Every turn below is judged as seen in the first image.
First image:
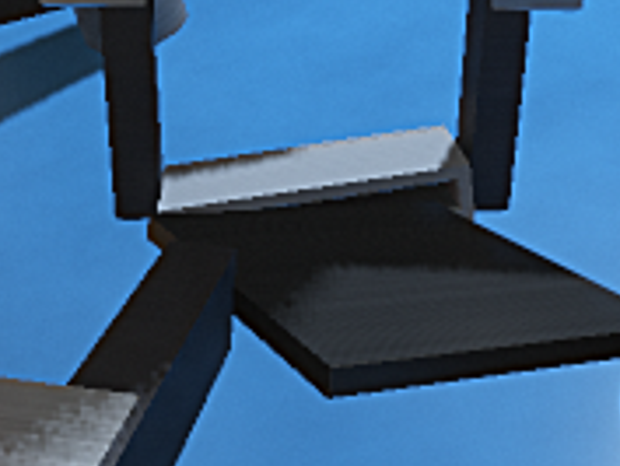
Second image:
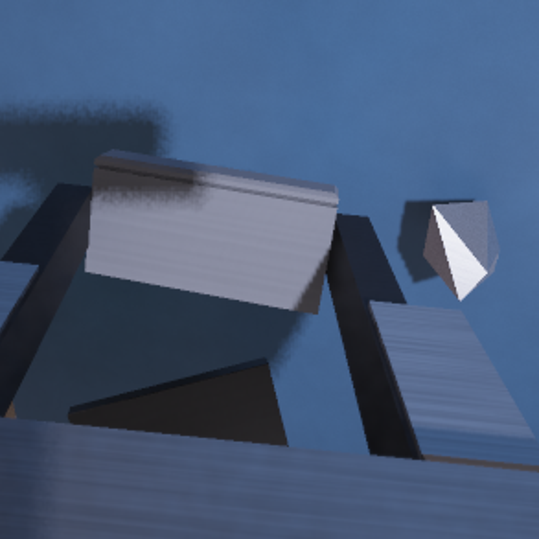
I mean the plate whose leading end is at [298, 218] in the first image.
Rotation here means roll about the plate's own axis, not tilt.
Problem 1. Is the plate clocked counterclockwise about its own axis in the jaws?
yes
